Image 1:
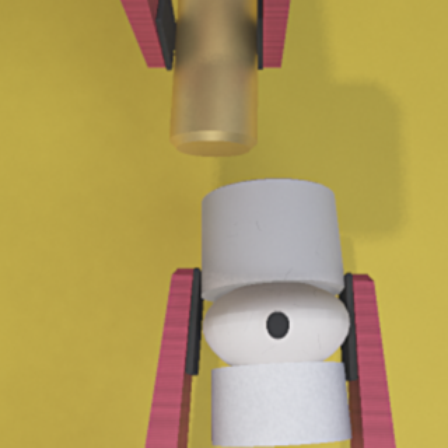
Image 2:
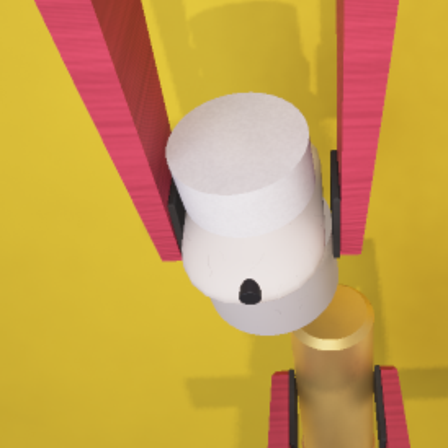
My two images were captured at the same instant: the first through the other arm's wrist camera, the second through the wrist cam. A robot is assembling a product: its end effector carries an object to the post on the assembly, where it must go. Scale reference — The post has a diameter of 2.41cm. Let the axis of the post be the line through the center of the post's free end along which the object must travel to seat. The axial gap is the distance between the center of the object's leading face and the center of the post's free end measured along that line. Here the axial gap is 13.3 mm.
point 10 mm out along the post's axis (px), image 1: (212, 186)
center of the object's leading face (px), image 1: (268, 200)
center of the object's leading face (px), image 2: (273, 277)
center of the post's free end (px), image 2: (330, 310)
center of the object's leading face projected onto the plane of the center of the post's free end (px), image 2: (278, 309)
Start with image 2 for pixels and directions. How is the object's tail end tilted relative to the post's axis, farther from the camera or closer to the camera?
closer
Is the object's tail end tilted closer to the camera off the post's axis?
yes
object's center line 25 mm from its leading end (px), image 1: (273, 303)
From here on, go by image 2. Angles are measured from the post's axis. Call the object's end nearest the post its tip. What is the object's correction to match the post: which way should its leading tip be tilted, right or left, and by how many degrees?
Left, 3 degrees
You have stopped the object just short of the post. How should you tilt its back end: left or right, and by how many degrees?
Right, 3°
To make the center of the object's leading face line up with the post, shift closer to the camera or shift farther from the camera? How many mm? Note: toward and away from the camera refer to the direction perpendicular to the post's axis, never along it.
2 mm closer
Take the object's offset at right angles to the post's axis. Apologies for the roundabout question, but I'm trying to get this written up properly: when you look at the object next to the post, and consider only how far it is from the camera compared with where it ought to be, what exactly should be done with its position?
Move it closer to the camera
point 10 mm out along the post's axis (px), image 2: (329, 287)
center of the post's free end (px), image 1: (213, 149)
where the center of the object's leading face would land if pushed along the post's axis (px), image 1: (267, 150)
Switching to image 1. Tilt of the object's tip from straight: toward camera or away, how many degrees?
Away, 9°
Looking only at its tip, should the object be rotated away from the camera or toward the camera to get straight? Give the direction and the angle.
Toward the camera, 9°
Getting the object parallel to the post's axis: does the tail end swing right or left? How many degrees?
2° left
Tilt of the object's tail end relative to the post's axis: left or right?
right
